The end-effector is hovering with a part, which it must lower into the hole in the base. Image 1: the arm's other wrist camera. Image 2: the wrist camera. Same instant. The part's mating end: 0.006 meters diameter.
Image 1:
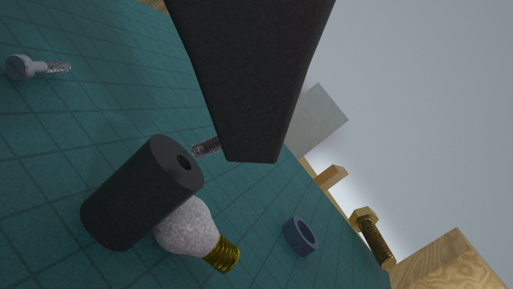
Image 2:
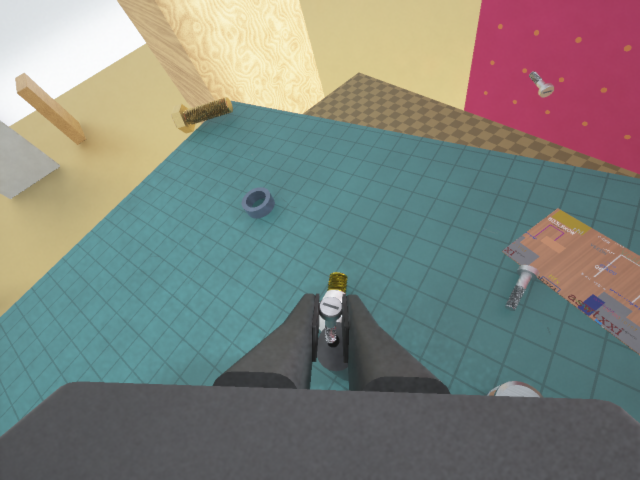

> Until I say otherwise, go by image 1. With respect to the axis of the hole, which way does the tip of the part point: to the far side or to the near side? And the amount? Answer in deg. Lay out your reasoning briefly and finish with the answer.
Tip at [195, 152]
10 mm back along its center line: [217, 143]
If it were straight, that would be at [214, 135]
The difference has a component of 1.2 px to the near side
At about 0.97 px/mm, that's 1.2 / 0.97 = 1.2 mm
Its rear end leans asin(1.2 / 10) = 7° that way, so its tip points to the far side
So: 7° to the far side
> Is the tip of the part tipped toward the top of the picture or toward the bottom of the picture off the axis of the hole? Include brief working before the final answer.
Tip at [195, 152]
10 mm back along its center line: [217, 143]
If it were straight, that would be at [214, 135]
The difference has a component of 8.4 px toward the bottom of the picture
At about 2.76 px/mm, that's 8.4 / 2.76 = 3.0 mm
Its rear end leans asin(3.0 / 10) = 17° that way, so its tip points toward the top of the picture
So: up
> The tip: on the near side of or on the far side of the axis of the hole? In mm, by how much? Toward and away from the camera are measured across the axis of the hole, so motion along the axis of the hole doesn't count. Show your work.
Image 1: tip at [195, 152], hole at [184, 162]
Image 2: tip at [330, 338], hole at [333, 340]
Let g be the gap along the axis, d the offset away from image 1's camera, and s the offset downward in image 1
s ≈ -0.1 mm
In image 1 it looks 5.6 mm out along the axis: 0.89 g + 0.45 d = 5.6
In image 2 it looks 2.1 mm out along the axis: 0.31 g + 0.86 d + 0.41 s = 2.1
Solving: g = 6.2 mm, d = 0.3 mm
So: 0.3 mm to the far side
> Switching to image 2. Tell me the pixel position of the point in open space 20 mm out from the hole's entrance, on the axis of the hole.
[324, 331]
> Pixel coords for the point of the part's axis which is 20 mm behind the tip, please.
[330, 318]
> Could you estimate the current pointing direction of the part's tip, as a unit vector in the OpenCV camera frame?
[0.02, 0.72, 0.69]
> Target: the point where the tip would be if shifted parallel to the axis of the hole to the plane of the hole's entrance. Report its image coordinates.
[332, 340]
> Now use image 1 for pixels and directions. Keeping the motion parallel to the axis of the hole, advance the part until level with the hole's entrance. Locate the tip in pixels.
[184, 162]
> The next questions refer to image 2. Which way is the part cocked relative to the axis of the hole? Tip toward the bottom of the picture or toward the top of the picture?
down
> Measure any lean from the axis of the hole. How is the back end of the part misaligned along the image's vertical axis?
Tilted up
